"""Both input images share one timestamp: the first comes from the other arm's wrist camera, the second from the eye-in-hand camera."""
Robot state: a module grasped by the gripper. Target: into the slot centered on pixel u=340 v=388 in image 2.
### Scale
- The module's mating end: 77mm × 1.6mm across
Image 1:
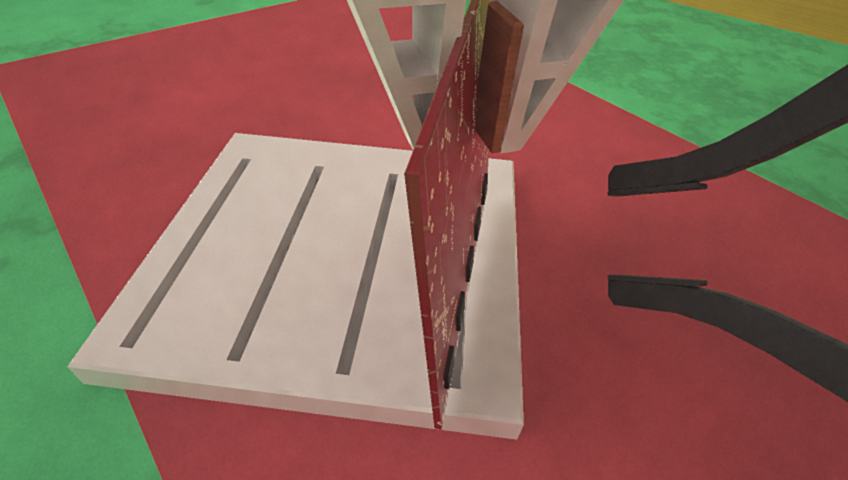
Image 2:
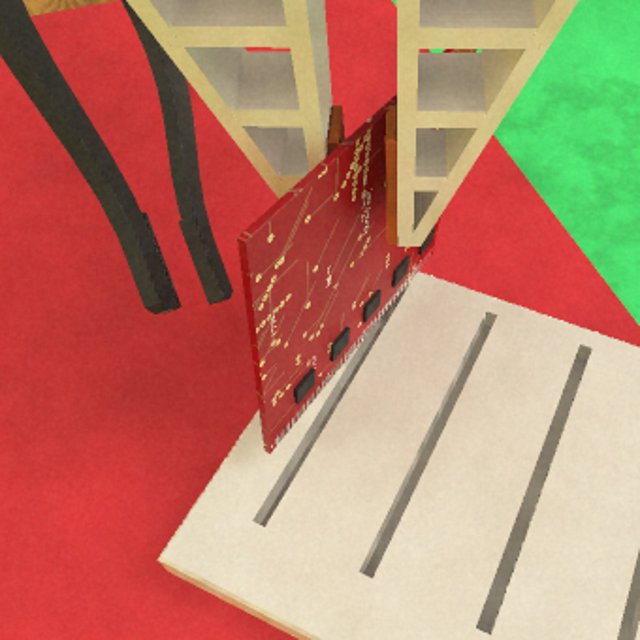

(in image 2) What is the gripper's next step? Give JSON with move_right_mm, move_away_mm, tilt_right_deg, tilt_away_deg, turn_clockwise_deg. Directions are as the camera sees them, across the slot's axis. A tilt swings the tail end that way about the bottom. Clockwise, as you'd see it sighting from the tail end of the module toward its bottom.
{"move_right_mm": -5.9, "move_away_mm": -11.0, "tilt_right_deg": -6, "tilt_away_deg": 1, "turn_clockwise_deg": -6}

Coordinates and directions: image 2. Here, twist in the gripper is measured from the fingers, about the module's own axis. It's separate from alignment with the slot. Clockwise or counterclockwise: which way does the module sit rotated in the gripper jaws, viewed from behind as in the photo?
Clockwise
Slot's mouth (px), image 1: (463, 264)
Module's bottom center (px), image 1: (465, 287)
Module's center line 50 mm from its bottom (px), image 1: (466, 128)
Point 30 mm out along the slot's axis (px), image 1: (475, 184)
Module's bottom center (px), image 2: (358, 340)
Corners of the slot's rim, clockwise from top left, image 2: (399, 280), (409, 284), (265, 526), (252, 520)
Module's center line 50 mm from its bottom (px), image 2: (373, 196)
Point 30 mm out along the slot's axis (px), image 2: (331, 315)
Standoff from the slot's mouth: 4.6 mm
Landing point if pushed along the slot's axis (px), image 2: (359, 350)
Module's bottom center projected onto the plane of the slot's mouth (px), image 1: (464, 298)

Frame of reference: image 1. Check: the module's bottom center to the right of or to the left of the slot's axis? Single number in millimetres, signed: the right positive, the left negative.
1.8

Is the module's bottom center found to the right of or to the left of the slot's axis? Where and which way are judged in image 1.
Right

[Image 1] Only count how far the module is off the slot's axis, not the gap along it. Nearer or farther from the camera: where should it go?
farther

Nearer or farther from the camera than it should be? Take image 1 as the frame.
nearer
